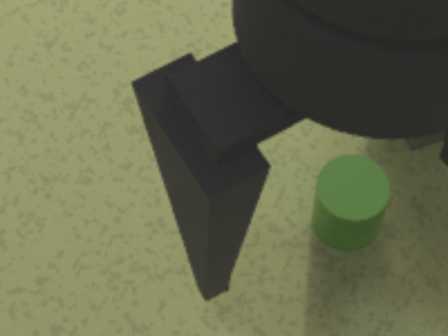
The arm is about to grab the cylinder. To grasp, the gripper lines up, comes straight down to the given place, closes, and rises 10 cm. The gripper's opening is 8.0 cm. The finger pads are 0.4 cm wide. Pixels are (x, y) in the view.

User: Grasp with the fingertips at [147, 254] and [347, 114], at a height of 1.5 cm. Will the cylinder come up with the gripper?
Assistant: No.
